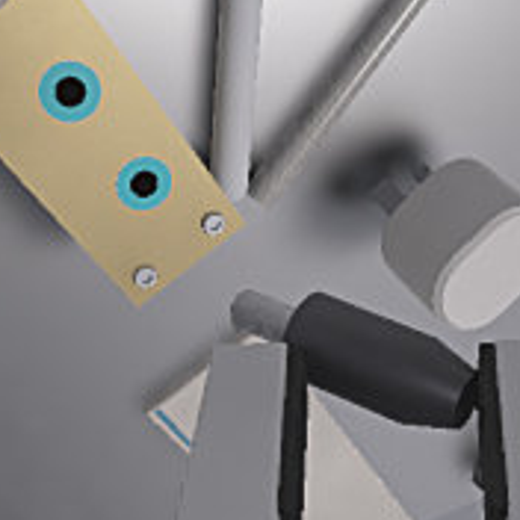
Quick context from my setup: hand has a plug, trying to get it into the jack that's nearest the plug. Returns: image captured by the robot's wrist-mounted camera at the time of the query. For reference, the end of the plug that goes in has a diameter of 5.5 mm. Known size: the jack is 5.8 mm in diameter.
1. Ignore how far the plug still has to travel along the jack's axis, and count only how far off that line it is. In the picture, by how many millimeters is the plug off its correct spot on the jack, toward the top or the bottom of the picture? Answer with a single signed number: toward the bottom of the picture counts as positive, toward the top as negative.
-1 mm
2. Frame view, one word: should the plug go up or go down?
down
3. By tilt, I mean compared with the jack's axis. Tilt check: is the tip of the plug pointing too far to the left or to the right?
left
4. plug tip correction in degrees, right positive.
31
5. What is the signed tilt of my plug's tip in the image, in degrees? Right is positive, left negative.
-31°
